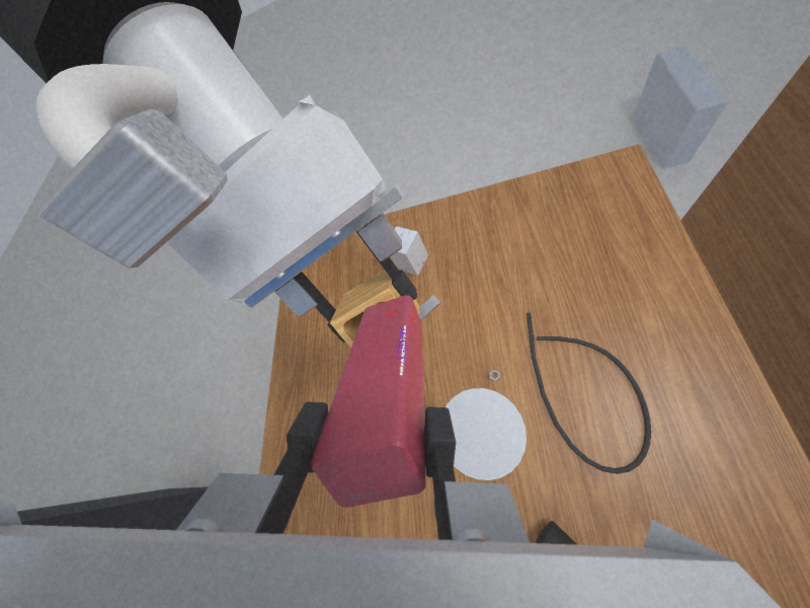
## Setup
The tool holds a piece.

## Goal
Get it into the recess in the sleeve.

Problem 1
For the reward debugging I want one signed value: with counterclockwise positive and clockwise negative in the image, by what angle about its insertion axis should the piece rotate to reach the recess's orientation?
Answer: 12°

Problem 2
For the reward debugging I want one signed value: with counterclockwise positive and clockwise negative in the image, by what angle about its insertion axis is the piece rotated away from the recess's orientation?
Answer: -12°

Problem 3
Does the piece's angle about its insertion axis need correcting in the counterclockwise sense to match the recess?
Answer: Yes.

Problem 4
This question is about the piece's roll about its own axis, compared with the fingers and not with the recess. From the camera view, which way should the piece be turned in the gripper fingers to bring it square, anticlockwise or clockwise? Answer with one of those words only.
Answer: clockwise

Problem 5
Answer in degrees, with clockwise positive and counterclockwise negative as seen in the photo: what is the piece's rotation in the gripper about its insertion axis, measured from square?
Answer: -22°

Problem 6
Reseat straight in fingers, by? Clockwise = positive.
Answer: +22°

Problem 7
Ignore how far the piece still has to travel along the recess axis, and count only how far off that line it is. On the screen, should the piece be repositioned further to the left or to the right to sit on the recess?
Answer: It should be repositioned further to the left.

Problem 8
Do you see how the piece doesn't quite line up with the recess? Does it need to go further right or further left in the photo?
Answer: It needs to go further left.

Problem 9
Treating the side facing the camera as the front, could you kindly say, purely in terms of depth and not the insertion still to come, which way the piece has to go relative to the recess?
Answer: Toward the back

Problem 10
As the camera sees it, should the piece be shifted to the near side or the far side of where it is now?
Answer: the far side
